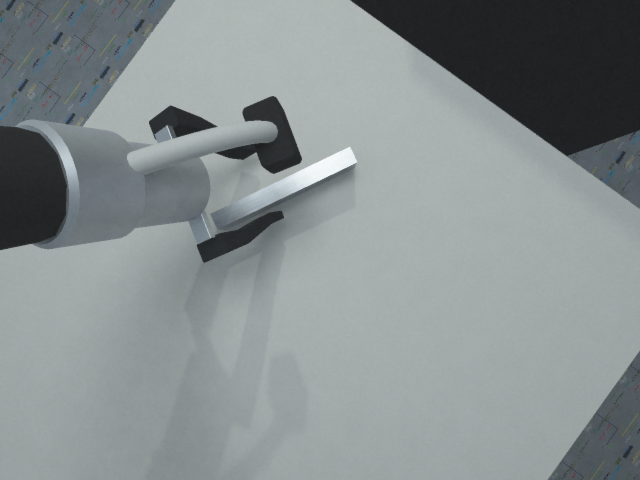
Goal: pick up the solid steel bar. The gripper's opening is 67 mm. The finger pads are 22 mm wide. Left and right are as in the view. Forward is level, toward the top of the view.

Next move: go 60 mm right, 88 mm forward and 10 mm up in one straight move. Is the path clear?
No.
